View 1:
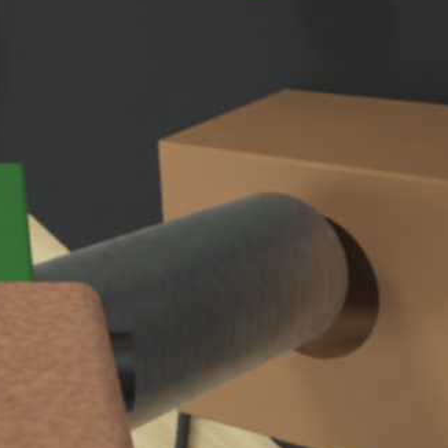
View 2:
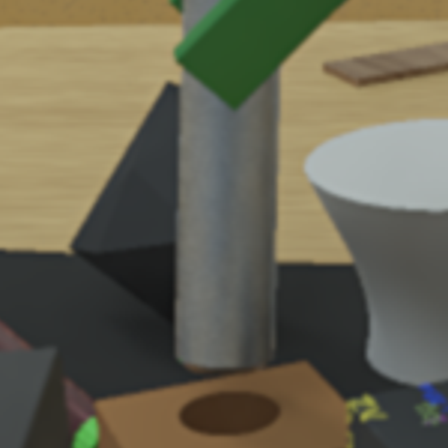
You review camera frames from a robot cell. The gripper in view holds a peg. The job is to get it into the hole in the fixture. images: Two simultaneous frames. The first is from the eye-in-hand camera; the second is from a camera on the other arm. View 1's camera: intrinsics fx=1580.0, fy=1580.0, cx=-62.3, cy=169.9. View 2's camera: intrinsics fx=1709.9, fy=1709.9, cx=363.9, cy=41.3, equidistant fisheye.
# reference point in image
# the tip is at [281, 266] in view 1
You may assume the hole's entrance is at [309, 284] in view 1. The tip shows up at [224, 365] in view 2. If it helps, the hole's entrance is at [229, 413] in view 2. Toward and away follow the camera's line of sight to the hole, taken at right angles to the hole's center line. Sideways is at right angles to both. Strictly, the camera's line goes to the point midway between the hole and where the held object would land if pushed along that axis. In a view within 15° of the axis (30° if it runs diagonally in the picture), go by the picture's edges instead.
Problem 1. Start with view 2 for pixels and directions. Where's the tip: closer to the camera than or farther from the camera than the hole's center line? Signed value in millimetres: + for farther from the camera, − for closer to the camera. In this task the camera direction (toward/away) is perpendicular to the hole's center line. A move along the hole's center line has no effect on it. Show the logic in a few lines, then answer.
View 2: tip at [224, 365], hole at [229, 413]
View 1: tip at [281, 266], hole at [309, 284]
Let g be the gap along the axis, d the offset away from view 2's camera, and s the offset to the right in view 2
s ≈ -0.3 mm
In view 2 it looks 9.0 mm out along the axis: 0.9 g + 0.45 d = 9.0
In view 1 it looks 1.6 mm out along the axis: 0.62 g - 0.61 d - 0.49 s = 1.6
Solving: g = 7.4 mm, d = 5.2 mm
=> 5.2

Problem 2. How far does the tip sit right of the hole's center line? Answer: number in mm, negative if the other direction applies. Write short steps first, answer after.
Tip at [224, 365], hole at [229, 413]
Gap along the axis ≈ 7.5 mm
Pushed straight in, it lands at [227, 401]
Its miss has a component of 1.5 px left
Scale that way ≈ 5.33 px/mm
Offset = 1.5 / 5.33 = 0.3 mm
=> -0.3

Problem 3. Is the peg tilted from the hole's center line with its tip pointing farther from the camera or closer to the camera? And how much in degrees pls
10° closer

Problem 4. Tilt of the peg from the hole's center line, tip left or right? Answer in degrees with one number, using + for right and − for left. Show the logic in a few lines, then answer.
Tip at [224, 365]
30 mm back along its center line: [228, 208]
If it were straight, that would be at [215, 215]
The difference has a component of 13.4 px right
At about 5.46 px/mm, that's 13.4 / 5.46 = 2.5 mm
Its tail end leans asin(2.5 / 30) = 5° that way, so its tip points left
=> -5
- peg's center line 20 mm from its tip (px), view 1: [198, 300]
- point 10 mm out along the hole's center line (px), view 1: [262, 310]
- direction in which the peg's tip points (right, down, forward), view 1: [0.62, -0.14, 0.78]
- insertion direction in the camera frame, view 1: [0.70, -0.26, 0.66]
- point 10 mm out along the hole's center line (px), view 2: [226, 364]
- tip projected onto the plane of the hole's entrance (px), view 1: [316, 247]

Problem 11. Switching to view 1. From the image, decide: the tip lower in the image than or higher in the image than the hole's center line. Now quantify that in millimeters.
3.5 mm higher
